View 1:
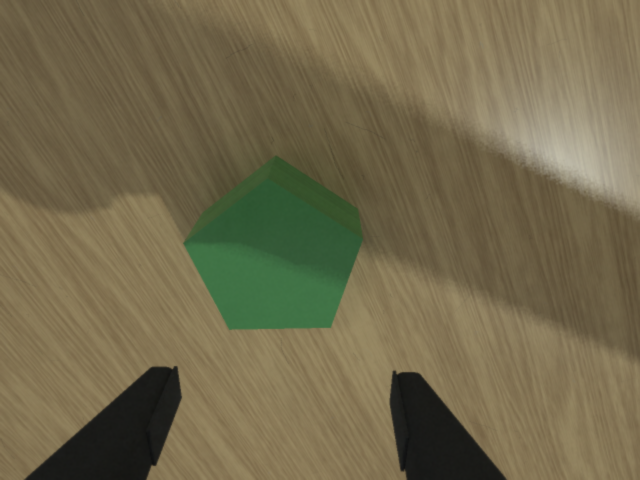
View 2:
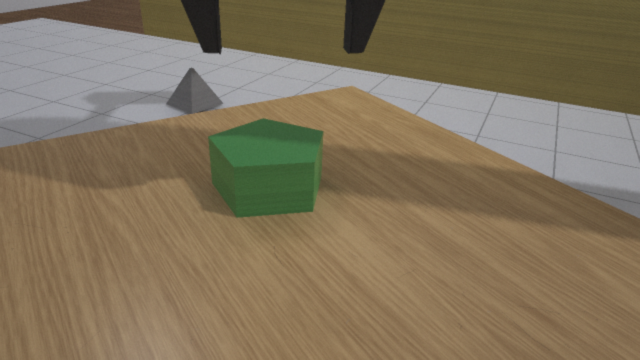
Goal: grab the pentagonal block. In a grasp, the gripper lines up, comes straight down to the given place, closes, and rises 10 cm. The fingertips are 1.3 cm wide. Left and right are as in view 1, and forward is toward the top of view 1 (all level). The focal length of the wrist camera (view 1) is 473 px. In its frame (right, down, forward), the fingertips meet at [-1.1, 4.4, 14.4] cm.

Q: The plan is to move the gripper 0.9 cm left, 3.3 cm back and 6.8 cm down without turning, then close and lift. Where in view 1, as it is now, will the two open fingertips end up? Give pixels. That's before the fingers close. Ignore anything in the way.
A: [210, 334] and [348, 337]

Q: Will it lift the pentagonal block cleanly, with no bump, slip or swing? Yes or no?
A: No
